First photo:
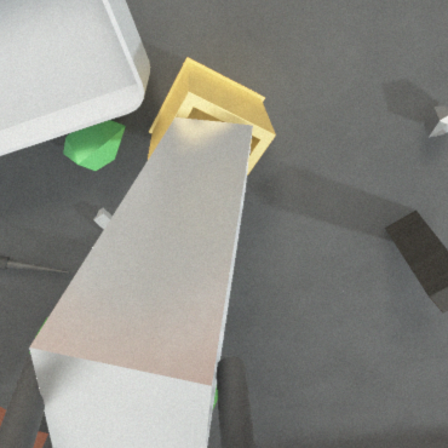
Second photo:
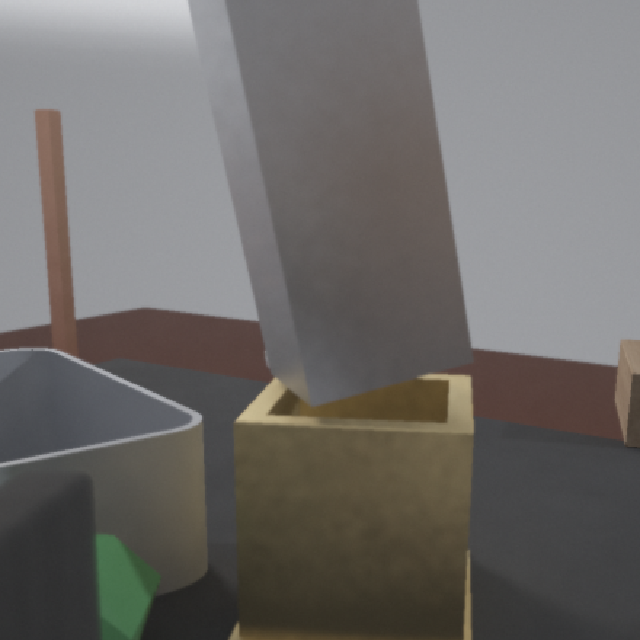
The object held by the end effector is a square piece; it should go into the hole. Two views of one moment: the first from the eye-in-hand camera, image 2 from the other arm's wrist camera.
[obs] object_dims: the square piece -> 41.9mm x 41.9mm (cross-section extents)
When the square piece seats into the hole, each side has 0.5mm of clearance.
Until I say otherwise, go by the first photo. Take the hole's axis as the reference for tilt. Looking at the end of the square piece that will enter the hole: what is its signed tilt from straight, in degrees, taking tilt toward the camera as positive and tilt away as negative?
-4°
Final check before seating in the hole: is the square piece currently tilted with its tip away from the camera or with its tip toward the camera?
It is tilted with its tip 4° away from the camera.
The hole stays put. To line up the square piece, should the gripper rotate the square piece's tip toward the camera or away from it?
Rotate the tip 4° toward the camera.
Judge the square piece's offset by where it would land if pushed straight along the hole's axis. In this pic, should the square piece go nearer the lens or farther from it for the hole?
Farther
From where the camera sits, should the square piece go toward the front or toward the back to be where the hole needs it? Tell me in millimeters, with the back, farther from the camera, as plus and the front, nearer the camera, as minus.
+1.9 mm
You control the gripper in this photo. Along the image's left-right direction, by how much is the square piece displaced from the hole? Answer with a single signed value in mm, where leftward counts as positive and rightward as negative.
-1.1 mm
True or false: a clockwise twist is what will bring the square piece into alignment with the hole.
True
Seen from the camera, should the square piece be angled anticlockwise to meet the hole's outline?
No
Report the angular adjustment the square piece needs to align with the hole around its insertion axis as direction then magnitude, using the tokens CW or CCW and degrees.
CW 26
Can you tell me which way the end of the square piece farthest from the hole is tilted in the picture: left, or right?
Left
